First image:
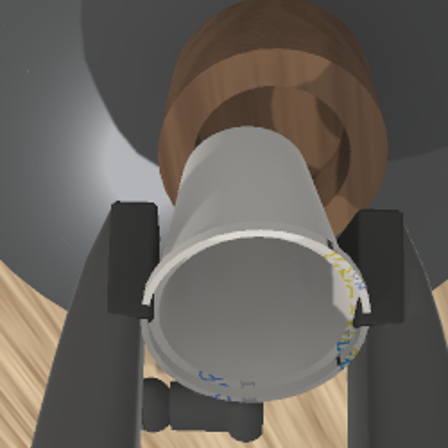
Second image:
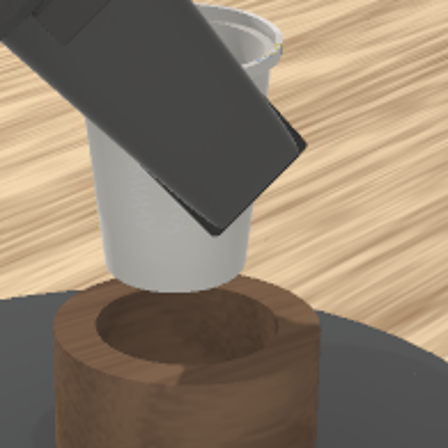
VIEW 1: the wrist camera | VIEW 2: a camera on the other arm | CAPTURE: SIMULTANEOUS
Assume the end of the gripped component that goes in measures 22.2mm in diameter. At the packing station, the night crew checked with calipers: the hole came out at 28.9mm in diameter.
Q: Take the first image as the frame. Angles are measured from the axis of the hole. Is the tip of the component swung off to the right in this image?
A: No.

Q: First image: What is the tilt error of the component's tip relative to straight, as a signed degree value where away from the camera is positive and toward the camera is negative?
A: -2°

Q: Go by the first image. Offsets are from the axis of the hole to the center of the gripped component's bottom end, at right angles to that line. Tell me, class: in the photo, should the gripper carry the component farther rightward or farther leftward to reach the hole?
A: It should carry it farther rightward.
